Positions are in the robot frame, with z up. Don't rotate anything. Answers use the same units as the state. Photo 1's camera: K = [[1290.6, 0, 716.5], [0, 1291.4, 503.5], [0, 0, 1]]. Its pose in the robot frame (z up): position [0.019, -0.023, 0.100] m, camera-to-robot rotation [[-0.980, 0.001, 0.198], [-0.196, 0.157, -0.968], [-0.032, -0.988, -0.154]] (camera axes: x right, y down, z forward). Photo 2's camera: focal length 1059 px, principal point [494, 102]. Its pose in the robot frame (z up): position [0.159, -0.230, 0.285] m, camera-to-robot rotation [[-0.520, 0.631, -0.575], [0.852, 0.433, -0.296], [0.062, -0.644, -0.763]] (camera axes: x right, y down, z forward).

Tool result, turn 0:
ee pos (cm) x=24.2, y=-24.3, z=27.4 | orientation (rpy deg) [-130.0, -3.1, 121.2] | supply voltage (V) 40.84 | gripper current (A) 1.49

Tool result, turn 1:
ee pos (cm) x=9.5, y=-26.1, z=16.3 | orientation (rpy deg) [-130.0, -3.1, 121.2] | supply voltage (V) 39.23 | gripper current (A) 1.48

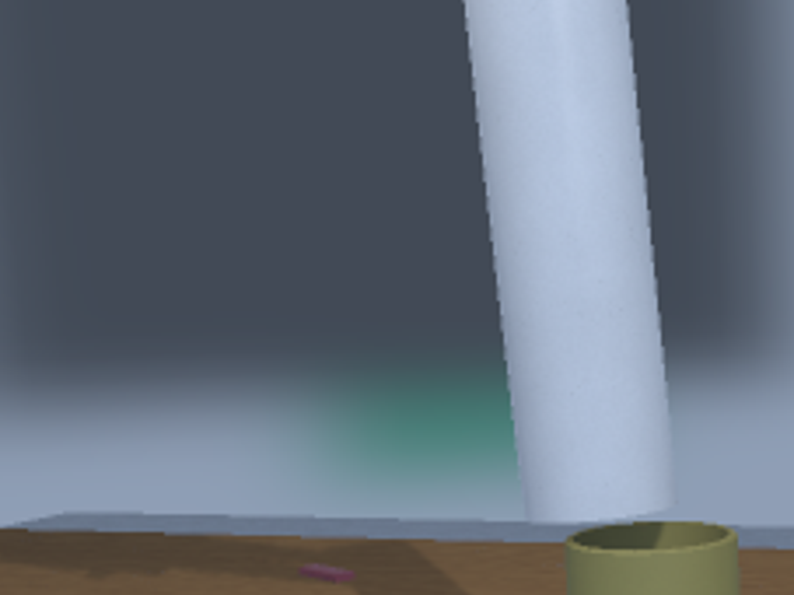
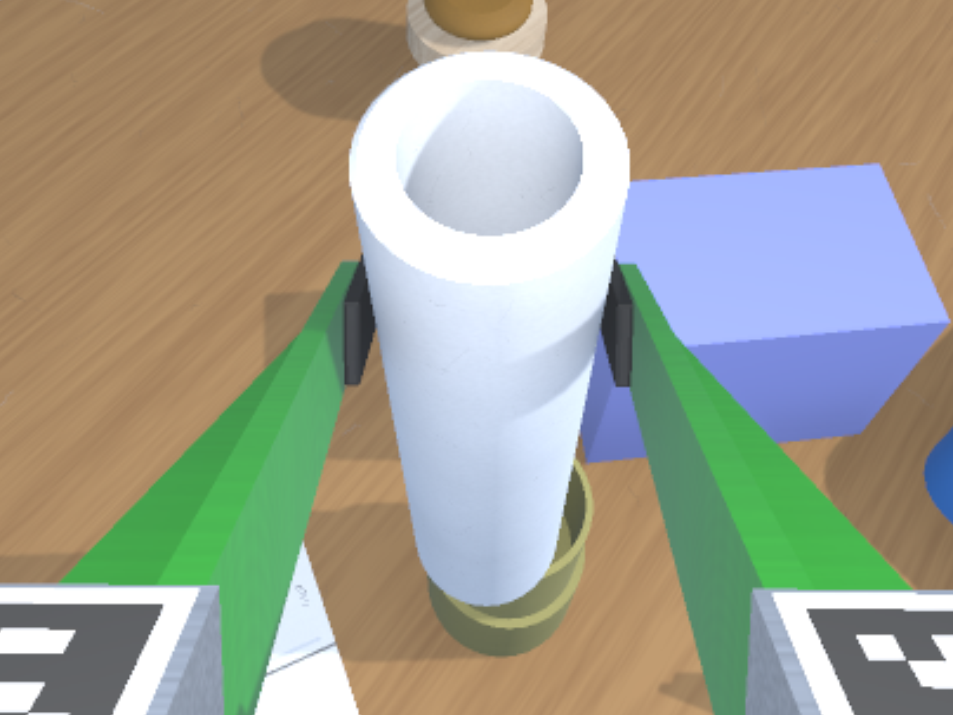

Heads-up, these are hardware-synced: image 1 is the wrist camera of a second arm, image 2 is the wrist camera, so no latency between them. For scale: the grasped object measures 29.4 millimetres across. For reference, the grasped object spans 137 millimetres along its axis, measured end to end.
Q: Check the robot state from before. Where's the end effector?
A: x=9.5, y=-26.1, z=16.3
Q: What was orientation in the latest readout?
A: [-130.0, -3.1, 121.2]
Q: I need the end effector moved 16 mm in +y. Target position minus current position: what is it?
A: x=0.0, y=1.6, z=0.0
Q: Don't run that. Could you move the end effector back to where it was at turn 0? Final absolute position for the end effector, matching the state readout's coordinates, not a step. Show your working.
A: Now at x=9.5, y=-26.1, z=16.3
Move by x=14.7, y=1.8, z=11.1
x: 9.5 + 14.7 = 24.2
y: -26.1 + 1.8 = -24.3
z: 16.3 + 11.1 = 27.4
Final answer: x=24.2, y=-24.3, z=27.4
